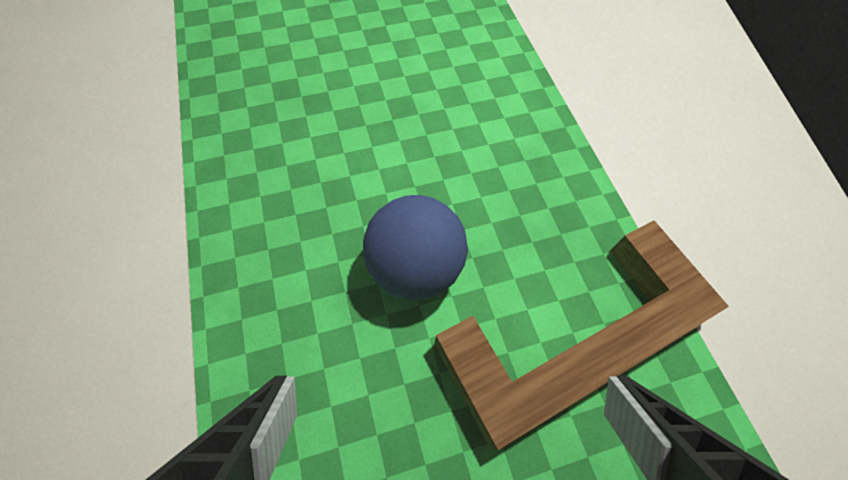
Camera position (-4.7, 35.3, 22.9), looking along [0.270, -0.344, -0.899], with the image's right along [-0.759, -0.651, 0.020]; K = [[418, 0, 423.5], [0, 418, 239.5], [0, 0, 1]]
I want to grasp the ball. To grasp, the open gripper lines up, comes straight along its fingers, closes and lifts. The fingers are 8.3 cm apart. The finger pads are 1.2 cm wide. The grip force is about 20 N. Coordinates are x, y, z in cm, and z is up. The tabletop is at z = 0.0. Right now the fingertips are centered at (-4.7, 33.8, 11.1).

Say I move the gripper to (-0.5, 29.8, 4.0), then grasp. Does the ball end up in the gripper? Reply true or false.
false

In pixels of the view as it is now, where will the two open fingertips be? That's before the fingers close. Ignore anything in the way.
(337, 282) and (510, 283)

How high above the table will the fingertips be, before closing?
4.0 cm

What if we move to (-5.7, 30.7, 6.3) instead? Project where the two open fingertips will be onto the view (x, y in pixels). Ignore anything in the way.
(405, 362) and (617, 363)

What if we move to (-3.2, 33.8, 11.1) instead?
(258, 359) and (557, 360)

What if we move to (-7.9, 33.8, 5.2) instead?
(396, 473) and (618, 472)

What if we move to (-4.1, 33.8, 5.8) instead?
(321, 399) and (537, 399)

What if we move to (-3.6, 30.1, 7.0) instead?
(376, 311) and (587, 312)

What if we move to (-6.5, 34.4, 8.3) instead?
(344, 461) and (610, 460)
